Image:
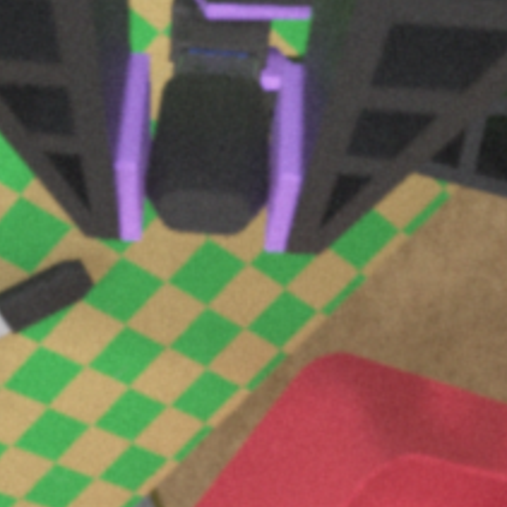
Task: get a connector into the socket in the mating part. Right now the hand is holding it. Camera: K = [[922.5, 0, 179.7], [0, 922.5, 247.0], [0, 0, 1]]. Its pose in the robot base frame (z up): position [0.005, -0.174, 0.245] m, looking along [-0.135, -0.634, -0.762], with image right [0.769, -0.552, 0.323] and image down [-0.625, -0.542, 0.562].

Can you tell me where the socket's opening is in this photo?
(217, 64)
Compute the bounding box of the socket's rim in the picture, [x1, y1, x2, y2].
[179, 48, 256, 81]
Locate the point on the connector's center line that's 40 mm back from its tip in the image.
(205, 198)
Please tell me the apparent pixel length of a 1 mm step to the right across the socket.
6.1
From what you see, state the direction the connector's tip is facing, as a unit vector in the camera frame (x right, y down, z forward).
[0.07, -0.58, 0.81]
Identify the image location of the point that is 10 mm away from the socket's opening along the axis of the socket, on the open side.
(216, 86)
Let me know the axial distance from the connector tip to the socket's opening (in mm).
1 mm
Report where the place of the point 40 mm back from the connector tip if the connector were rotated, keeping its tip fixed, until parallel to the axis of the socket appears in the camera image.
(209, 174)
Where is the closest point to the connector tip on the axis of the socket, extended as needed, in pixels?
(217, 67)
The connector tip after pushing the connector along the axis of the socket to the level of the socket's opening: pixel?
(217, 64)
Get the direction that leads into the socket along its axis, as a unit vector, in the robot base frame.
[0.25, -0.30, -0.92]
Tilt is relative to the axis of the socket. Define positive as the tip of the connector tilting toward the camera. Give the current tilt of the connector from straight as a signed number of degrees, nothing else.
5
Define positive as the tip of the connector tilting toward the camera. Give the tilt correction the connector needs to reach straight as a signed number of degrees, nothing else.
-5
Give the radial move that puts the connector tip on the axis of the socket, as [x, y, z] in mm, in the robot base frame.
[-0.1, -0.1, 0.0]
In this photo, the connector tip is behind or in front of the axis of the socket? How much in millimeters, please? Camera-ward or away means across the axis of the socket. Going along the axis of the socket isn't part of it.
0 mm
